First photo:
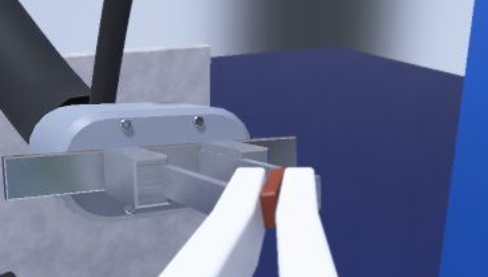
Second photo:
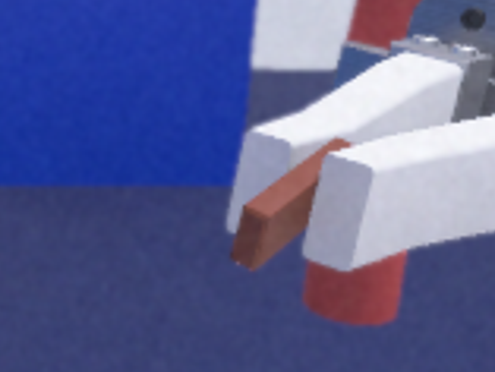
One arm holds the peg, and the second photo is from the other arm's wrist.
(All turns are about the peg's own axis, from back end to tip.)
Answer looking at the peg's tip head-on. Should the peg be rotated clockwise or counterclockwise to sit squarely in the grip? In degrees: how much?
counterclockwise, 7°
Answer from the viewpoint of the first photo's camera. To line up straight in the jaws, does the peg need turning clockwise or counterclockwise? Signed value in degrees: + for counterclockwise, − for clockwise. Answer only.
-7
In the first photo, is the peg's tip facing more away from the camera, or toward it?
away
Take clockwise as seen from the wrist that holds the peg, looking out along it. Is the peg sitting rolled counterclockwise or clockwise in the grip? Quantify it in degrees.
counterclockwise, 7°
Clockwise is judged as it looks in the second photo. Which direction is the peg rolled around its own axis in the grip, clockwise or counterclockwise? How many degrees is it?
clockwise, 7°
